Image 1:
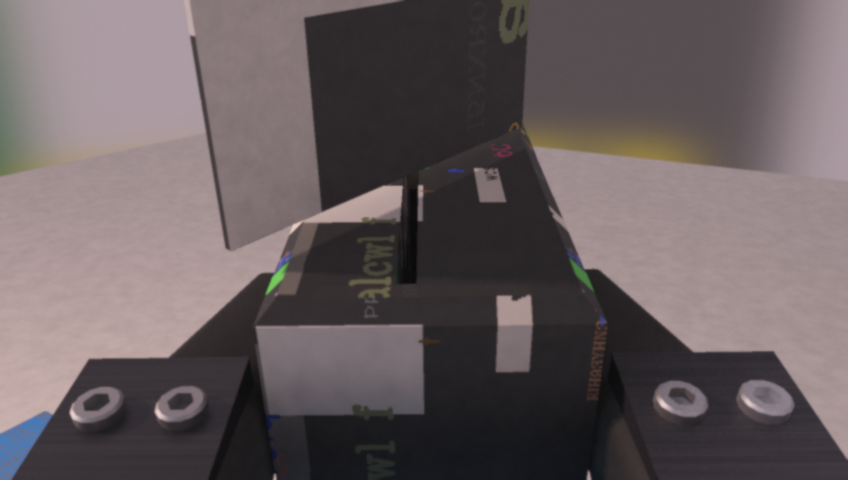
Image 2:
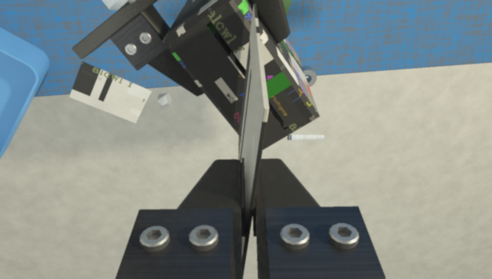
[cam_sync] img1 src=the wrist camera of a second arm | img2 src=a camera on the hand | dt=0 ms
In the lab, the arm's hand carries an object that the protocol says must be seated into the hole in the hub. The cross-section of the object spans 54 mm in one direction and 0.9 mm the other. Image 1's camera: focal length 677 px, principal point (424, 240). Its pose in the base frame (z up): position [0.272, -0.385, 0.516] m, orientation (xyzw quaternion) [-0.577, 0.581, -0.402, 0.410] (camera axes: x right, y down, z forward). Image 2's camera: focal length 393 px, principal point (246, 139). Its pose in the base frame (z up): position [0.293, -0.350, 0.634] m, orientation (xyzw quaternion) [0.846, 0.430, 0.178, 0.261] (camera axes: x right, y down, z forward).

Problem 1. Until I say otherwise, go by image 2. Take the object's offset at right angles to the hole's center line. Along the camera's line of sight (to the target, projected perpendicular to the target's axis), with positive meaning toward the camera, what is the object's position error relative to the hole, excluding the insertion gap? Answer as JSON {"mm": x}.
{"mm": 3.5}
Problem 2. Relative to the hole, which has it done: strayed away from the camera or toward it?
toward
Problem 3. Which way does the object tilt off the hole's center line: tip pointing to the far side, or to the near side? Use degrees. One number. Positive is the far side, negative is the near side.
0
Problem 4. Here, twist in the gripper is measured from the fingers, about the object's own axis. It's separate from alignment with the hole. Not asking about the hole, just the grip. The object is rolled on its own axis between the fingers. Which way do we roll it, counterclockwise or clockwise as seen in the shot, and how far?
Counterclockwise, 7°
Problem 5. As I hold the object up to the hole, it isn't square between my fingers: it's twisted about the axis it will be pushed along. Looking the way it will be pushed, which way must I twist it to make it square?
Counterclockwise
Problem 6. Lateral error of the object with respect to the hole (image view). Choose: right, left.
Left
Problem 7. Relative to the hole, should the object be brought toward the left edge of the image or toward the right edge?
It should be brought toward the right edge.
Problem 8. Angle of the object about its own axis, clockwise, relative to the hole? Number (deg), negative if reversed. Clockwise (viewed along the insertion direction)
41
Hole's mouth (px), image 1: (410, 180)
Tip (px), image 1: (403, 176)
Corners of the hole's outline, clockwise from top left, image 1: (407, 120), (419, 120), (416, 282), (395, 283)
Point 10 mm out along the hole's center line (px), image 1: (409, 108)
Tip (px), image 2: (246, 73)
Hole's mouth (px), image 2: (250, 80)
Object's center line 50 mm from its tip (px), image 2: (247, 137)
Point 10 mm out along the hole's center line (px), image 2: (250, 89)
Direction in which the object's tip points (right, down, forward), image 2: [0.00, -0.51, 0.86]
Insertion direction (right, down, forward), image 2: [0.00, -0.51, 0.86]
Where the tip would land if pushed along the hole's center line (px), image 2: (246, 71)
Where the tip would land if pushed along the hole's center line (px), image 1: (403, 190)
